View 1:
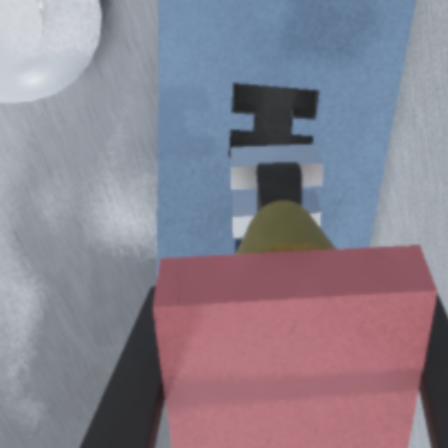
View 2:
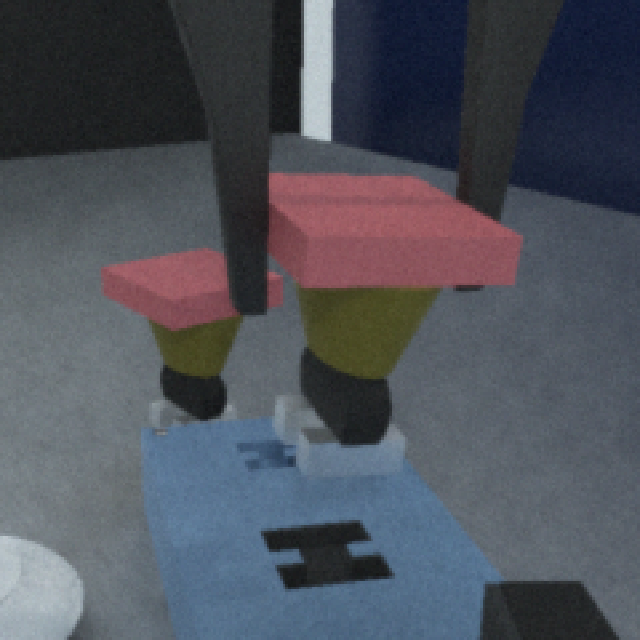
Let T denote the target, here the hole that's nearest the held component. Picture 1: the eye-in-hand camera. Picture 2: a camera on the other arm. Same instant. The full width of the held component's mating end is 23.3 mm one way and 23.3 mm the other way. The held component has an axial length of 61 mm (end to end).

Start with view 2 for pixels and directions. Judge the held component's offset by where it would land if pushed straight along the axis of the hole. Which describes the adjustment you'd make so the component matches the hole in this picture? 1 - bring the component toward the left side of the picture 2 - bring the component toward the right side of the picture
1
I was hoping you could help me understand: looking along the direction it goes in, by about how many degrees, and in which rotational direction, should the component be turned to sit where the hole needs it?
5° clockwise
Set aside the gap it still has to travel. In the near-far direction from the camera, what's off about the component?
It's too near the camera.
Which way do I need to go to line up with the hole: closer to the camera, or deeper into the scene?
Deeper into the scene.
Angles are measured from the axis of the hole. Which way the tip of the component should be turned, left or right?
It should be turned to the right.
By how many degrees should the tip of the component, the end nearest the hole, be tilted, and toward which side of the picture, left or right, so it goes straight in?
6° to the right
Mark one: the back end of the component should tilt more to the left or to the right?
left
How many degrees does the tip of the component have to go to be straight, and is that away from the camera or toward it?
2°, toward the camera
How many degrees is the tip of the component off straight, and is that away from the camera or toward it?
2°, away from the camera
